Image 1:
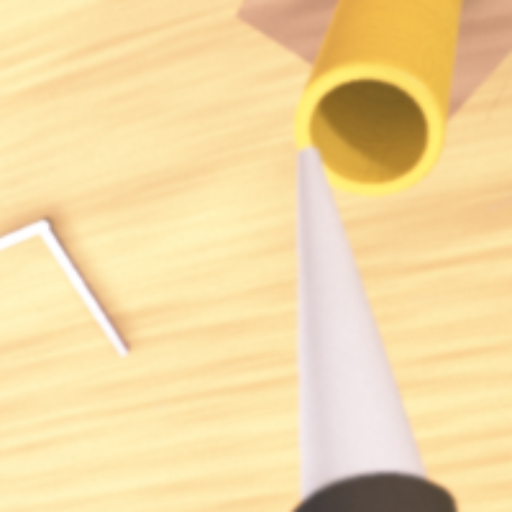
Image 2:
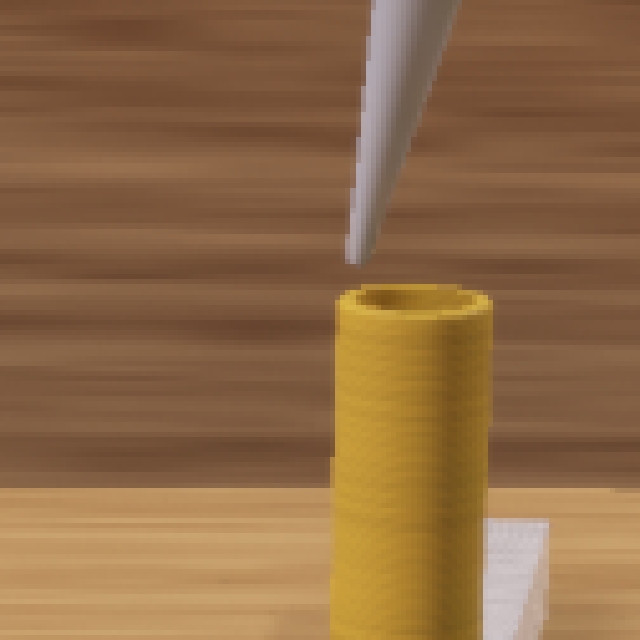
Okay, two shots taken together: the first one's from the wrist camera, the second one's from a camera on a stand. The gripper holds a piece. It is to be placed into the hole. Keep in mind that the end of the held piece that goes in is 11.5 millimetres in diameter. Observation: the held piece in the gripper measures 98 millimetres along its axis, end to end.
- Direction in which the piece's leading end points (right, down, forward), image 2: [-0.17, 0.73, 0.67]
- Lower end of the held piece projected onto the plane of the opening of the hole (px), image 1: (313, 138)
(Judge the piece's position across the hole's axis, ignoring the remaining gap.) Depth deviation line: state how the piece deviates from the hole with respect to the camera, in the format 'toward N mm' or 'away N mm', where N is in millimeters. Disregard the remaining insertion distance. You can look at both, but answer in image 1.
away 2.5 mm
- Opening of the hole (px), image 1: (368, 132)
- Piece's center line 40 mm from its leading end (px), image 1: (361, 472)
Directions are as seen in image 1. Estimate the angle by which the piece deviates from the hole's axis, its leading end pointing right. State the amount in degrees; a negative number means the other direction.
-18
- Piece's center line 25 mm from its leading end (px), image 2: (405, 47)
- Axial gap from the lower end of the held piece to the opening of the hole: 3.9 mm
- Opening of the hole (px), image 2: (415, 299)
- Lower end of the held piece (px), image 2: (357, 260)
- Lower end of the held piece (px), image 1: (307, 154)
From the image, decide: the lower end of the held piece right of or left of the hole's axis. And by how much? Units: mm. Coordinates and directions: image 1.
Left, 5.6 mm
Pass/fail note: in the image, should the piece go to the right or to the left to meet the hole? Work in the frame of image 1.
To the right
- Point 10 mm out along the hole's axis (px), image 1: (358, 175)
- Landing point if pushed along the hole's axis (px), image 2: (357, 297)
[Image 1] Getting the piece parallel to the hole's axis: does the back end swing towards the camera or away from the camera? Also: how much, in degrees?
Towards, 13 deg
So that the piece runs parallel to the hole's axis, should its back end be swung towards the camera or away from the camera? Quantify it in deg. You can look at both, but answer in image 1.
Towards, 13 deg
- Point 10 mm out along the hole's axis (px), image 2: (417, 203)
